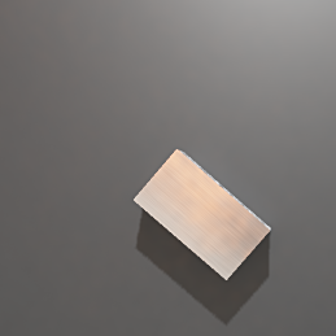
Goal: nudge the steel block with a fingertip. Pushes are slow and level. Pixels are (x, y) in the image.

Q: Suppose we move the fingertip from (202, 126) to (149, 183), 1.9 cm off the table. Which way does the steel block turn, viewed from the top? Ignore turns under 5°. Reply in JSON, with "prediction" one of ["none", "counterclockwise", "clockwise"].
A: {"prediction": "counterclockwise"}
